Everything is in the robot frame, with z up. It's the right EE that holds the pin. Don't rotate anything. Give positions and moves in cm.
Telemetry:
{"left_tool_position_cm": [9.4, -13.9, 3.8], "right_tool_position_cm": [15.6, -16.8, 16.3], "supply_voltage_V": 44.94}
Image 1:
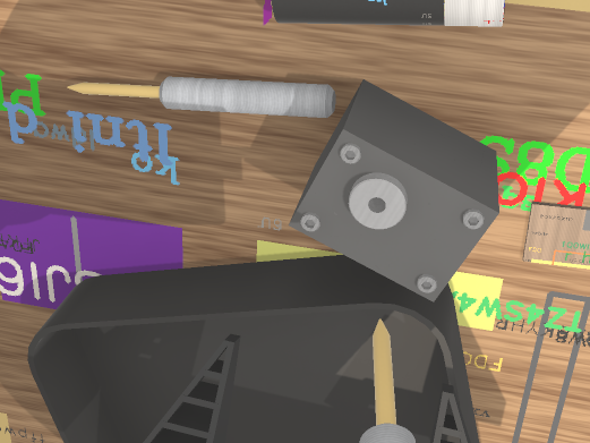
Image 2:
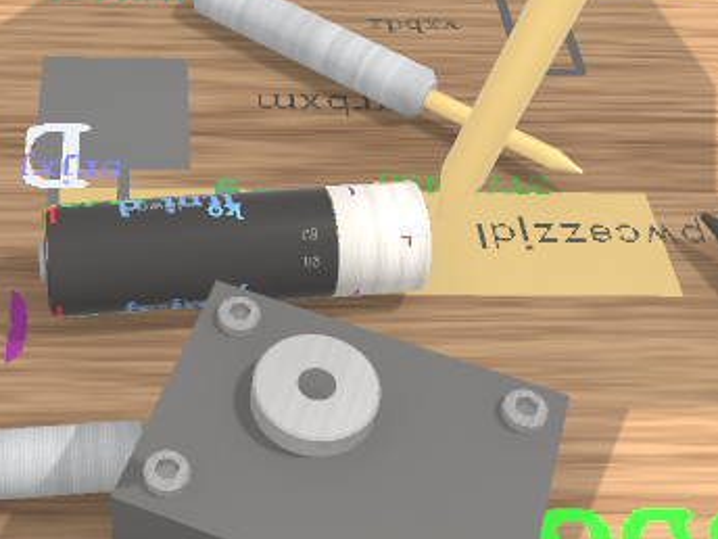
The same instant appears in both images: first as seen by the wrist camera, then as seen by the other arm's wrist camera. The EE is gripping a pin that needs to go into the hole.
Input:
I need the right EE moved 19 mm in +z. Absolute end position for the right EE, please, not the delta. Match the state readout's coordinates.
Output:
[15.6, -16.8, 18.2]
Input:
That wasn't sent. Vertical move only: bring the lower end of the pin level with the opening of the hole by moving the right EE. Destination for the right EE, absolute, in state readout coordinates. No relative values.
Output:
[15.6, -16.8, 12.1]
